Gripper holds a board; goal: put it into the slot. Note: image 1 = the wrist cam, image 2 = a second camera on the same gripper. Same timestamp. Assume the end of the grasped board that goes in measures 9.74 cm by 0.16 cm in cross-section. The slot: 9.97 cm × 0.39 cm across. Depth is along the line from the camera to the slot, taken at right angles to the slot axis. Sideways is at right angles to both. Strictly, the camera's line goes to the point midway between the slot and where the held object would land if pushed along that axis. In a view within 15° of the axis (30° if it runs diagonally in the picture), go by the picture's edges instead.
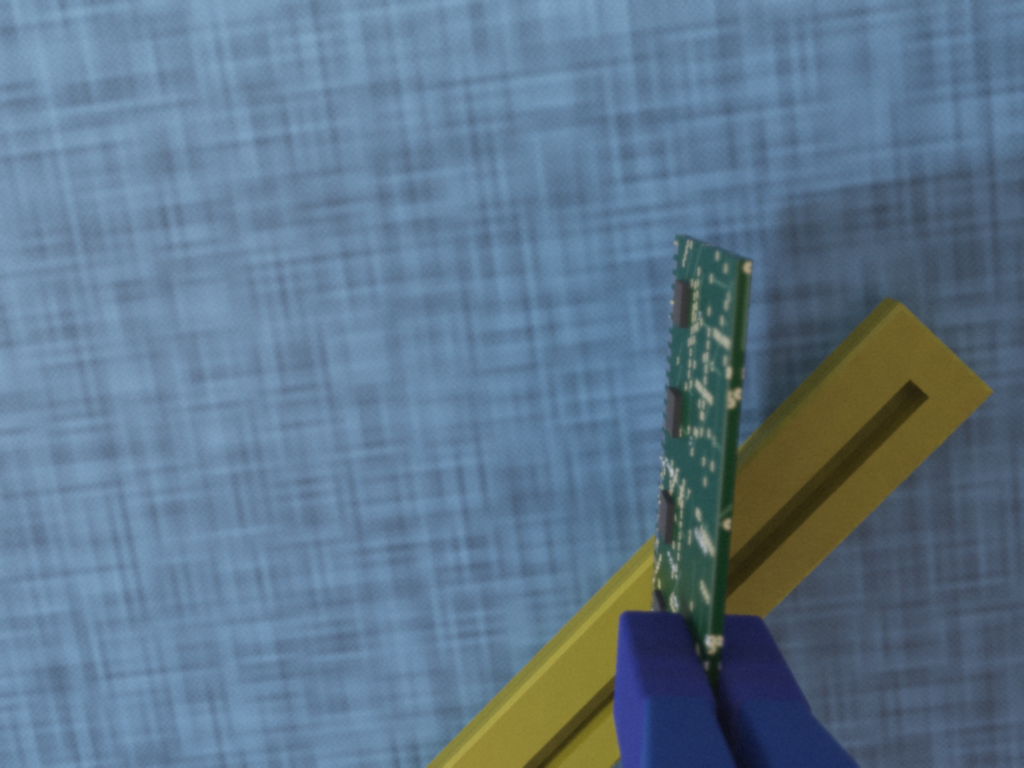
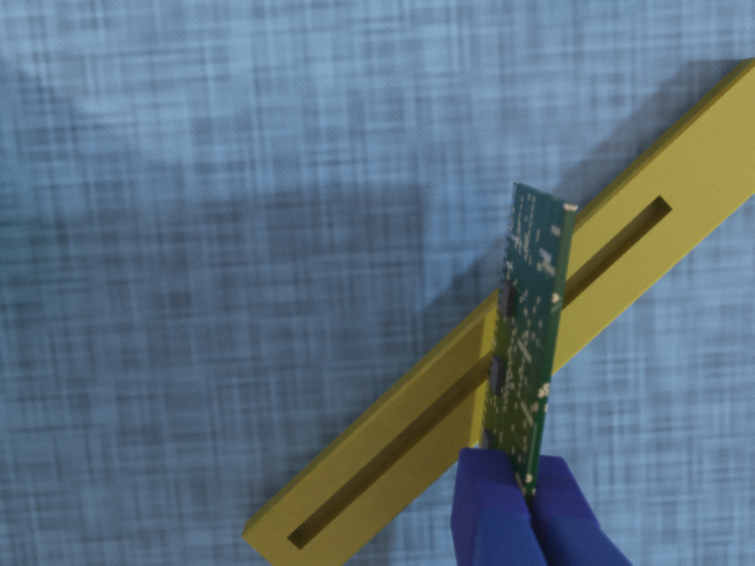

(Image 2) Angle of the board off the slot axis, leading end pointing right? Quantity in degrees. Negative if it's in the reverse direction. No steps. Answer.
1
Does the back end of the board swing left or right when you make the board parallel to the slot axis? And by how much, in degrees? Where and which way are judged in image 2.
right, 1°
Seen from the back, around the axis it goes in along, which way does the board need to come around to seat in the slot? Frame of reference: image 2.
Clockwise
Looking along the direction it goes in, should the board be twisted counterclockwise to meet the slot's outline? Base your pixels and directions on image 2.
No.
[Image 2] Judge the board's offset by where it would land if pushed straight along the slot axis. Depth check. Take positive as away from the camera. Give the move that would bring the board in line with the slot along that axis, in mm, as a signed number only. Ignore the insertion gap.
-10.1
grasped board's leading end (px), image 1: (657, 574)
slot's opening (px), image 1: (674, 633)
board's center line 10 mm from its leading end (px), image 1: (666, 599)
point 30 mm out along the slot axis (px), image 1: (704, 732)
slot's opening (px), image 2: (473, 379)
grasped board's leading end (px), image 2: (484, 430)
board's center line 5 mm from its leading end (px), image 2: (487, 439)
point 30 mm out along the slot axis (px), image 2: (494, 433)
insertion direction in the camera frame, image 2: [-0.01, -0.18, 0.98]
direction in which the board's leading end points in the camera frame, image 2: [0.01, -0.18, 0.98]
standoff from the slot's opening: 1.7 mm
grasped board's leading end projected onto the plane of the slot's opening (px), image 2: (483, 427)
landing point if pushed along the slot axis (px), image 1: (656, 569)
